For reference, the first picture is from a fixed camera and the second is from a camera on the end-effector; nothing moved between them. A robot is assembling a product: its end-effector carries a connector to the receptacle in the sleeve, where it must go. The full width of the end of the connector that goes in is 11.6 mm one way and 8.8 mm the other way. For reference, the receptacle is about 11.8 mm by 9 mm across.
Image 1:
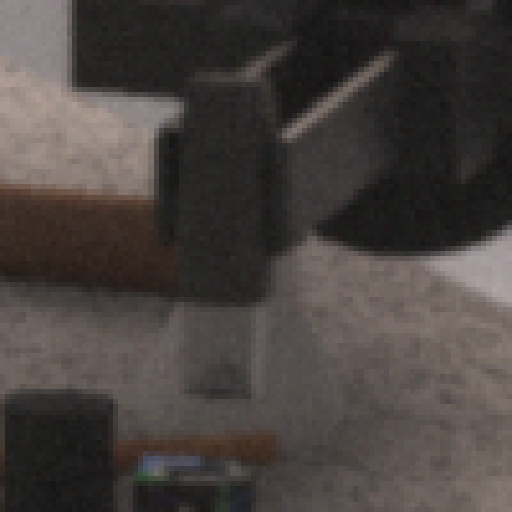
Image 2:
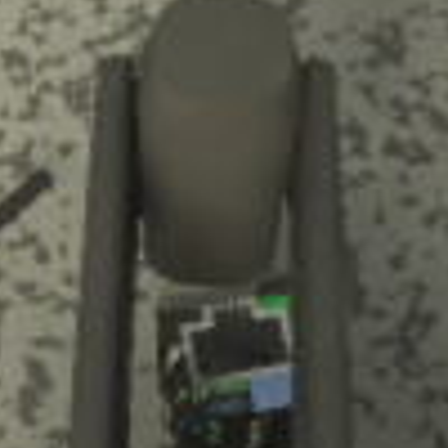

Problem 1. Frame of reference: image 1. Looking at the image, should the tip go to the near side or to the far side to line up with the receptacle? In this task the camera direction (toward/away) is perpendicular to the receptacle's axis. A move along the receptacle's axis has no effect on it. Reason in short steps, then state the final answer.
Image 1: tip at (222, 392), receptacle at (196, 471)
Image 2: tip at (205, 285), receptacle at (239, 347)
Let g be the gap along the axis, d the offset away from image 1's camera, and s the offset to the right in image 1
s ≈ 3.8 mm
In image 1 it looks 12.6 mm out along the axis: 0.97 g + 0.24 d = 12.6
In image 2 it looks 6.7 mm out along the axis: 0.39 g - 0.85 d - 0.37 s = 6.7
Solving: g = 13.8 mm, d = -3.2 mm
Answer: Far side

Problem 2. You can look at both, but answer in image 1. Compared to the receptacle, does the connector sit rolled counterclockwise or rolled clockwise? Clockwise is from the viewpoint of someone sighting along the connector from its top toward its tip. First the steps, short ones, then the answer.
Across its tip, its midline runs from (187, 389) to (257, 396)
Matched to the receptacle, that would run from (185, 391) to (258, 394)
So it's rolled about 13° clockwise
Answer: Clockwise

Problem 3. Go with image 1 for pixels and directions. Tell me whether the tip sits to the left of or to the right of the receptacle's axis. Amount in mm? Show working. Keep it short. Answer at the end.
Tip at (222, 392), receptacle at (196, 471)
Gap along the axis ≈ 13.7 mm
Pushed straight in, it lands at (220, 476)
Its miss has a component of 24.0 px right
Scale that way ≈ 6.29 px/mm
Offset = 24.0 / 6.29 = 3.8 mm
Answer: 3.8 mm right

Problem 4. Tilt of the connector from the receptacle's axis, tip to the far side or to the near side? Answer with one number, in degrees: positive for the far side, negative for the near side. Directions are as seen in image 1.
-2
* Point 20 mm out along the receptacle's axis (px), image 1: (198, 349)
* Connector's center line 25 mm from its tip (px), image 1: (225, 237)
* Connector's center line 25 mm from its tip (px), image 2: (212, 185)
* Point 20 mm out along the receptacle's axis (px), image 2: (247, 279)
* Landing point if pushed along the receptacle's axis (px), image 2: (203, 331)

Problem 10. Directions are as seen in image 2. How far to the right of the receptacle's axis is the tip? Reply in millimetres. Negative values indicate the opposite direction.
-4.8

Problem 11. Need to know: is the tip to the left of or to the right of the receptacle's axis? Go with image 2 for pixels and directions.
Left
